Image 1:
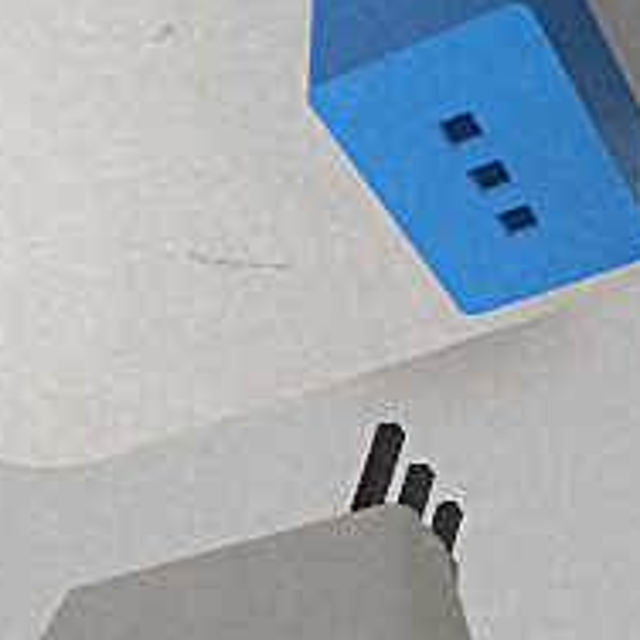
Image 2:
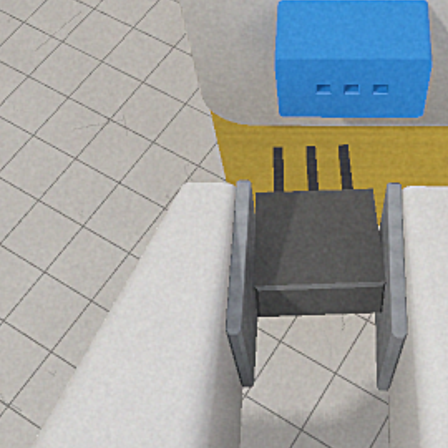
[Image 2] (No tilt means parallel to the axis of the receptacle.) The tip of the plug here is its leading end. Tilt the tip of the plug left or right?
Right
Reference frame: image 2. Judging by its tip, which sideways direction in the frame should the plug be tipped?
Right
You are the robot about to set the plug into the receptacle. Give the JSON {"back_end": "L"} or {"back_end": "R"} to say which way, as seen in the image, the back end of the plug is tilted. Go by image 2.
{"back_end": "R"}
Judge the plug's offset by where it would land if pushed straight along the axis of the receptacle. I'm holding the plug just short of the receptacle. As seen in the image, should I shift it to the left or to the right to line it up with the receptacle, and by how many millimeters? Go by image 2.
To the right, 4.7 mm
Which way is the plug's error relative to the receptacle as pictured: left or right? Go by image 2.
Left
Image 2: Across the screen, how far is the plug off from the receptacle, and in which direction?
4.7 mm to the left
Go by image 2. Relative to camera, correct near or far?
Far
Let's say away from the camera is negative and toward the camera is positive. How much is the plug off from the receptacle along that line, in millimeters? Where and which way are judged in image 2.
+6.3 mm
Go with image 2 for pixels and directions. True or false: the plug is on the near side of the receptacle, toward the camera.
True
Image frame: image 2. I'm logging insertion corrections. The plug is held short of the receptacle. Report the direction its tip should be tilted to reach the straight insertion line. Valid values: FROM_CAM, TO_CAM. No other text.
TO_CAM
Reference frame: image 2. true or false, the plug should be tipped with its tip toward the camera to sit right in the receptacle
true
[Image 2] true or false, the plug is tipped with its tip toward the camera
false
